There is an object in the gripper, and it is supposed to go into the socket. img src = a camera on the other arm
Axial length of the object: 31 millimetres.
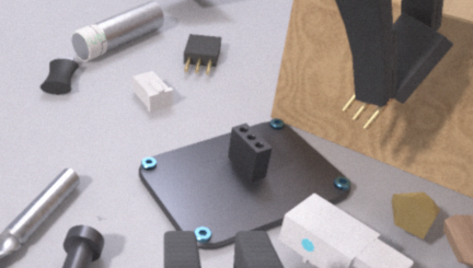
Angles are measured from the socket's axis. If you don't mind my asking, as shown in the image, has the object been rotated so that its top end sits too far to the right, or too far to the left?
Its top end sits 24° too far to the right.
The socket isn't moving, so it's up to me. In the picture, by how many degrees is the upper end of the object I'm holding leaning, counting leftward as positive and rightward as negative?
-24°
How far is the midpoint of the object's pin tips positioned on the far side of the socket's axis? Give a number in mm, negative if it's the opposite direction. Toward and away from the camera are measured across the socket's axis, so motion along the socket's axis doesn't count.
-8
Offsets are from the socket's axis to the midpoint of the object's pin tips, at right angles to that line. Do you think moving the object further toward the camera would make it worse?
Yes
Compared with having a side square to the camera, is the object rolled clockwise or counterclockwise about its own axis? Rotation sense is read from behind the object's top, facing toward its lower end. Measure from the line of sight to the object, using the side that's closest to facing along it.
Clockwise
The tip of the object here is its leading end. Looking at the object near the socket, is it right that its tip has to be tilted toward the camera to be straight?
No
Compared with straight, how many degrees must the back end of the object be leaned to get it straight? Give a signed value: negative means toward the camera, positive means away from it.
-23°
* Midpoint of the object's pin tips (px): (353, 119)
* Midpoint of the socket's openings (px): (251, 137)
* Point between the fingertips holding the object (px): (398, 66)
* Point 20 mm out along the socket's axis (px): (259, 87)
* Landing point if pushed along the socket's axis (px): (337, 167)
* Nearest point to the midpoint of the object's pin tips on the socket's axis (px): (259, 89)
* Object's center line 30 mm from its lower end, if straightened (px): (386, 22)
